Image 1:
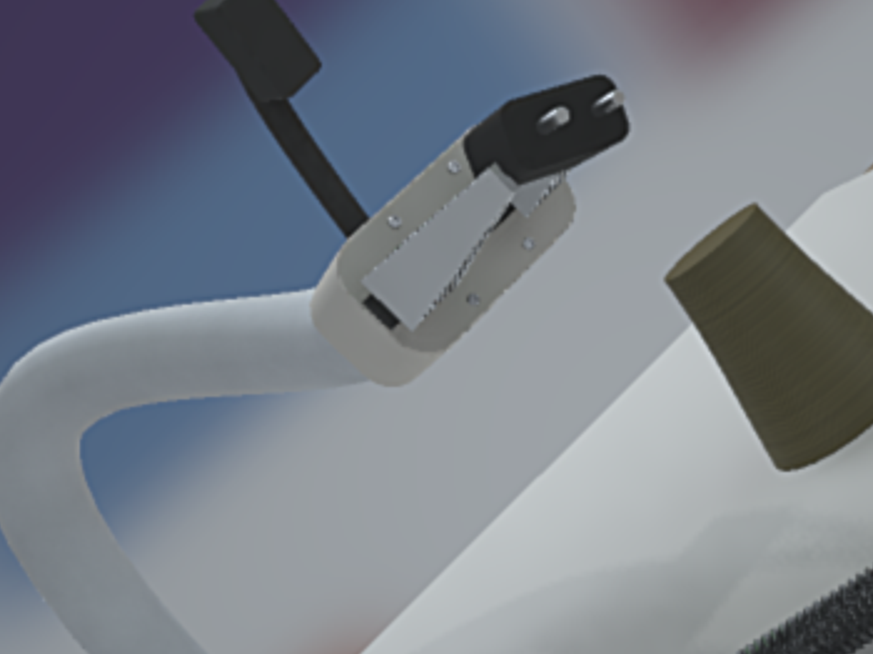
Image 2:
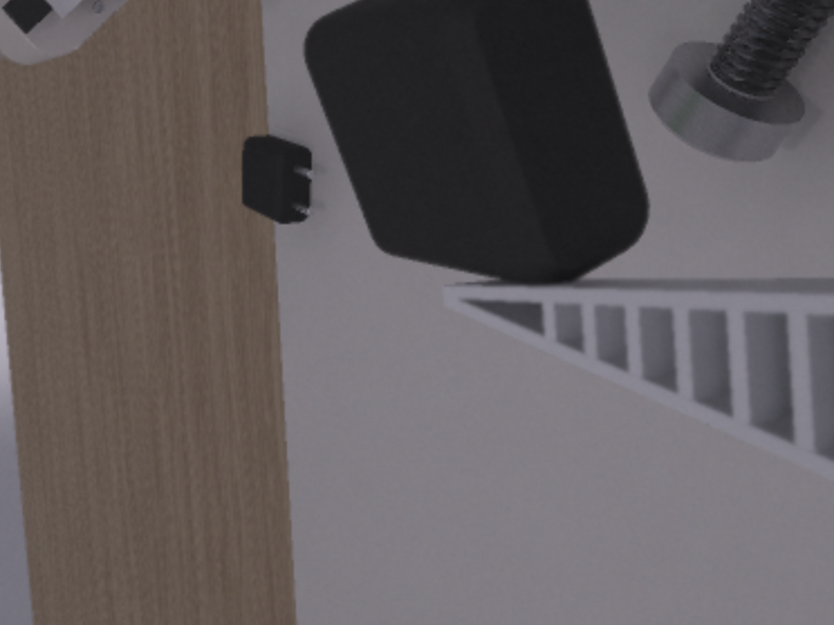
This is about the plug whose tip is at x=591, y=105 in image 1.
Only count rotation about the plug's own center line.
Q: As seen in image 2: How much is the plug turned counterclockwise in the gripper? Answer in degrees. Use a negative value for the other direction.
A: 22
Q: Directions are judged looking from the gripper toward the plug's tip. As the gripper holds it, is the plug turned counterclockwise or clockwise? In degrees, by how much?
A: Counterclockwise, 22°
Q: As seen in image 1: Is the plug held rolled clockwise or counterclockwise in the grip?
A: Clockwise
